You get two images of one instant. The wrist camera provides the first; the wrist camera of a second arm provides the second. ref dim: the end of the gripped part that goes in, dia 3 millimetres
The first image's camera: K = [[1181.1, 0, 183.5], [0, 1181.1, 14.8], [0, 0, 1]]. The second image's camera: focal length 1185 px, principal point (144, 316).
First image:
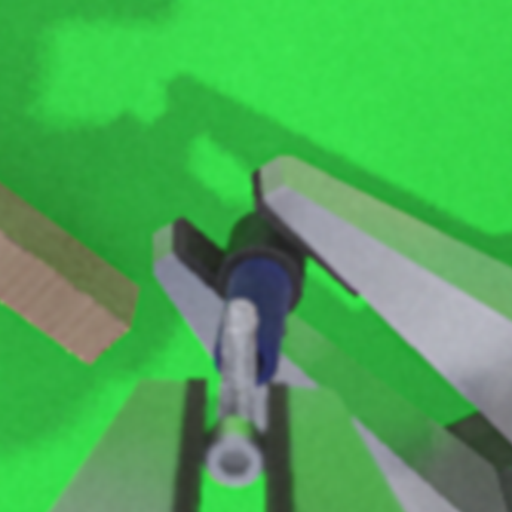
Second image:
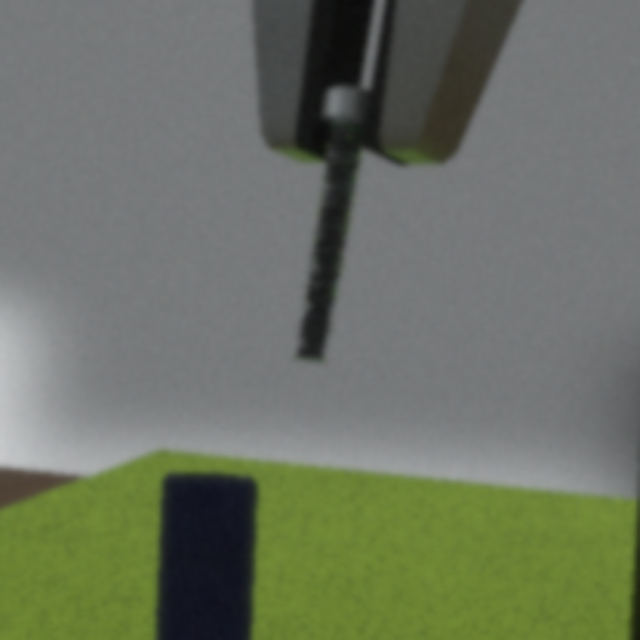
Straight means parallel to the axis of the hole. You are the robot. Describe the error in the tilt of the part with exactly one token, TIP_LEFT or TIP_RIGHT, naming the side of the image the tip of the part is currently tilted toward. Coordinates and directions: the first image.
TIP_LEFT

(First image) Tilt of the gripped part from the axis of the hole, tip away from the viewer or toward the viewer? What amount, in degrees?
Away, 5°

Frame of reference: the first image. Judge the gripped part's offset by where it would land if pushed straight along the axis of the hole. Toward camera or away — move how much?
11.9 mm away from the camera.
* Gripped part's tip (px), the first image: (239, 313)
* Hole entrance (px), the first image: (245, 362)
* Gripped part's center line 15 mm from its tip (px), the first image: (236, 407)
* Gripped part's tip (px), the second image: (309, 361)
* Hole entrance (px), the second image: (210, 475)
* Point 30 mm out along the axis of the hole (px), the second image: (226, 68)
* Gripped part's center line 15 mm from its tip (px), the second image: (340, 179)
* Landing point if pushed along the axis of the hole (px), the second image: (305, 471)
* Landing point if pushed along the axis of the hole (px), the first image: (250, 264)

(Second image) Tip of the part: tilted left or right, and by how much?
Left by 7°

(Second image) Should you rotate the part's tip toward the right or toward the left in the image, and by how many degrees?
Toward the right, 7°

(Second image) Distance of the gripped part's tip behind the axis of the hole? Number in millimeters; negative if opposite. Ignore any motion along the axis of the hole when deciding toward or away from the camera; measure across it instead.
9.5

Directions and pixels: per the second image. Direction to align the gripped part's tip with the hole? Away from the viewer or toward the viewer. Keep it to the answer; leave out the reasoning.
Toward
